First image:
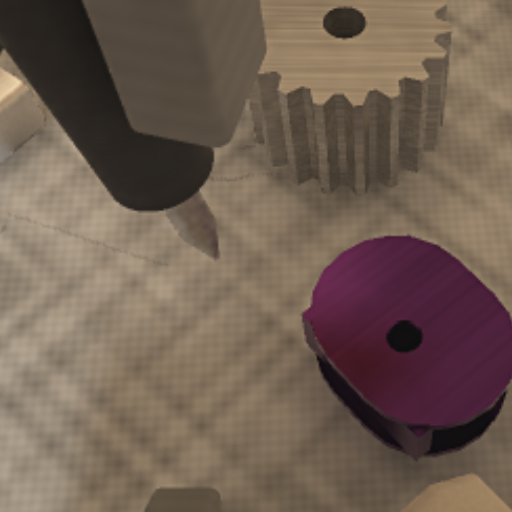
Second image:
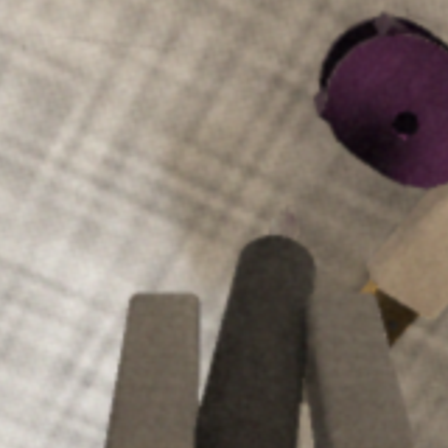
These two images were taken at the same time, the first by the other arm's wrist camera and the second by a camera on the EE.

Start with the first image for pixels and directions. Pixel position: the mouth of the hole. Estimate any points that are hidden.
[404, 336]
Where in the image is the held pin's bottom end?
[216, 257]
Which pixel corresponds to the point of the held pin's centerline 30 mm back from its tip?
[115, 93]
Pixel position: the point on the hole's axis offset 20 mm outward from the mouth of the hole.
[408, 266]
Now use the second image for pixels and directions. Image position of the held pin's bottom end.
[287, 207]
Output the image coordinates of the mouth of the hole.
[405, 124]
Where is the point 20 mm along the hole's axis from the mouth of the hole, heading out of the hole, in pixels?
[428, 169]
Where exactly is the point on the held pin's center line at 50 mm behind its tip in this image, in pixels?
[249, 415]
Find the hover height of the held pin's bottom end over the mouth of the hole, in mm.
22.3 mm
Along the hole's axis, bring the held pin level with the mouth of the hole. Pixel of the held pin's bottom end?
[280, 152]
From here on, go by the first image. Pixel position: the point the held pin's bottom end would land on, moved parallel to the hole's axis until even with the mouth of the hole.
[241, 337]
